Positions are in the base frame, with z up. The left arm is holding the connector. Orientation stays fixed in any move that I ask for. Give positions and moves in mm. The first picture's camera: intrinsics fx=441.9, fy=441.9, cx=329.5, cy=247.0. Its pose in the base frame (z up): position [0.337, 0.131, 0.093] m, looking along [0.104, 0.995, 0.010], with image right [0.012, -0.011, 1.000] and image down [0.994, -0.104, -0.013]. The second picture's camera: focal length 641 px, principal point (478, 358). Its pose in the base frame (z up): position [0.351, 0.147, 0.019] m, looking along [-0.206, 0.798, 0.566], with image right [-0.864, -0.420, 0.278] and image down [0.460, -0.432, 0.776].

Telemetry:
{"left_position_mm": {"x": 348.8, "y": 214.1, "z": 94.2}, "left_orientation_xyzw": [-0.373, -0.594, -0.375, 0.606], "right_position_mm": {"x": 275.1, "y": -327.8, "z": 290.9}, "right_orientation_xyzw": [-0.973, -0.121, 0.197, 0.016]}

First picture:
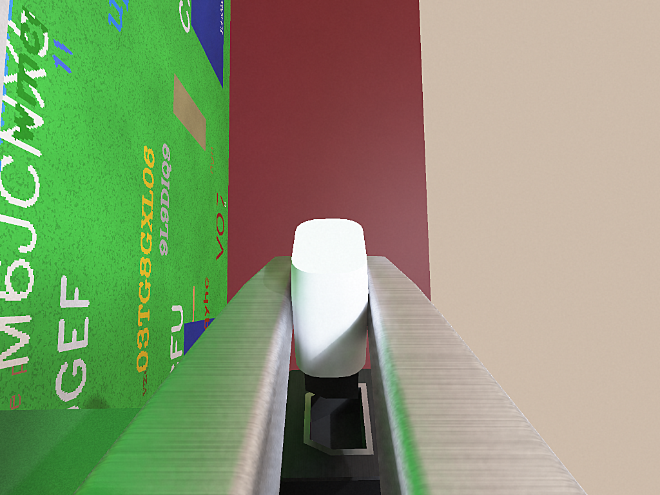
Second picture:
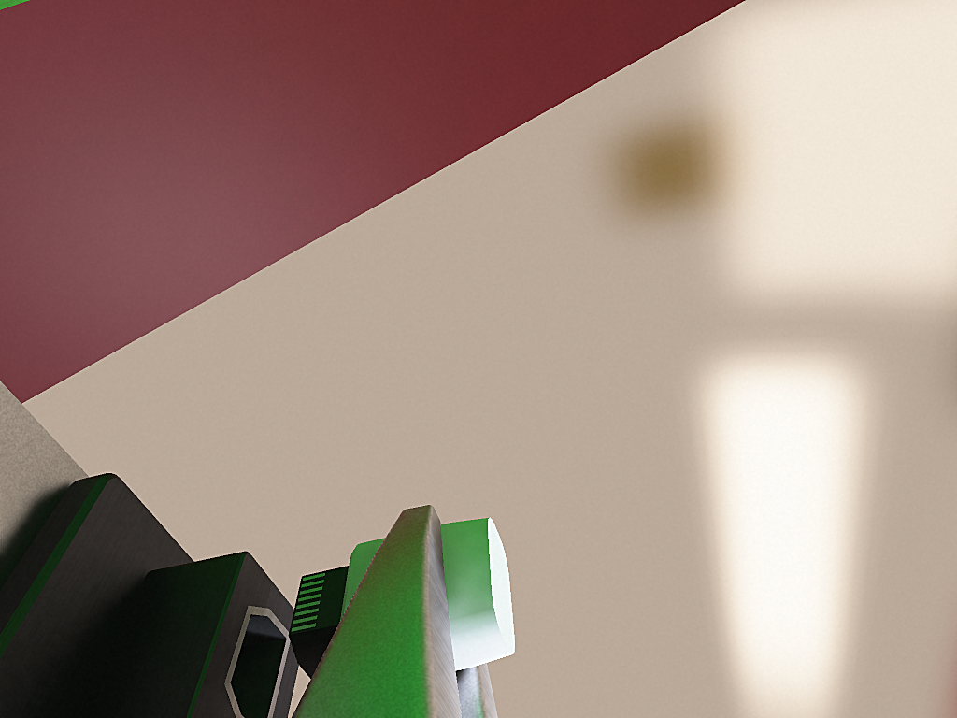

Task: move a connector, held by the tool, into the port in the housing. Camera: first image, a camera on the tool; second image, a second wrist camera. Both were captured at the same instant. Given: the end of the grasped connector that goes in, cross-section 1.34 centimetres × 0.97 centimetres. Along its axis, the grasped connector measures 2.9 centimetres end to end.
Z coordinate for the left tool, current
94.2
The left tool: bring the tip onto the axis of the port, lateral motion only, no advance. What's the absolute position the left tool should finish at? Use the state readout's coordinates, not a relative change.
{"x": 350.7, "y": 209.9, "z": 95.2}
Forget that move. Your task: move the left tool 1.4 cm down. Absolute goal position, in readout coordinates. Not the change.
{"x": 348.8, "y": 214.1, "z": 80.2}
